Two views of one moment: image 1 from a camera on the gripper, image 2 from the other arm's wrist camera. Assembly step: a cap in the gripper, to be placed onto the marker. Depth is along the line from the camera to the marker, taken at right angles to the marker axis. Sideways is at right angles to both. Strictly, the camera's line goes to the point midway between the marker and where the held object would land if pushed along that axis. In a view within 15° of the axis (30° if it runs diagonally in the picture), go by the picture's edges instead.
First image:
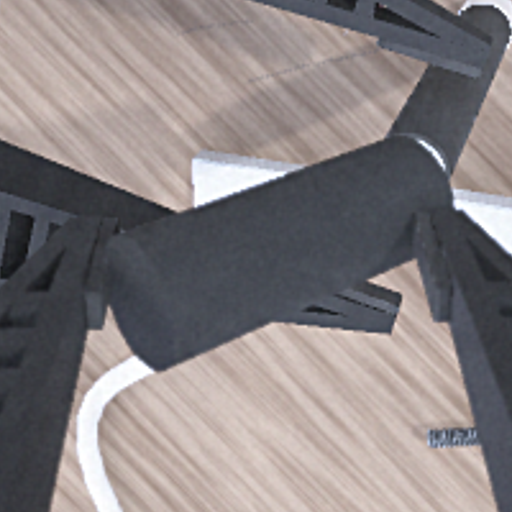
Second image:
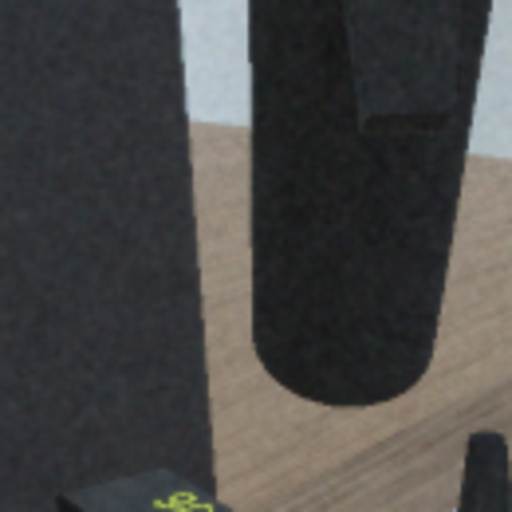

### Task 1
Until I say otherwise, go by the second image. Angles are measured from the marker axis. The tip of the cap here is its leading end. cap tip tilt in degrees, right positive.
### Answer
-5.8

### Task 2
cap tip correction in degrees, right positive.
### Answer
5.8

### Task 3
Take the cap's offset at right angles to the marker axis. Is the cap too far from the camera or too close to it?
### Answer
Too far from the camera, by 4.6 mm.

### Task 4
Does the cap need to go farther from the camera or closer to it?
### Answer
Closer to the camera, by 4.6 mm.

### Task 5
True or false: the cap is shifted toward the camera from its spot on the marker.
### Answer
False

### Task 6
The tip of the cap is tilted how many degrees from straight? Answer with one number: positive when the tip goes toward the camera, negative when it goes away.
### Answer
-33.4°

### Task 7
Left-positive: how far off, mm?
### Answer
12.5 mm
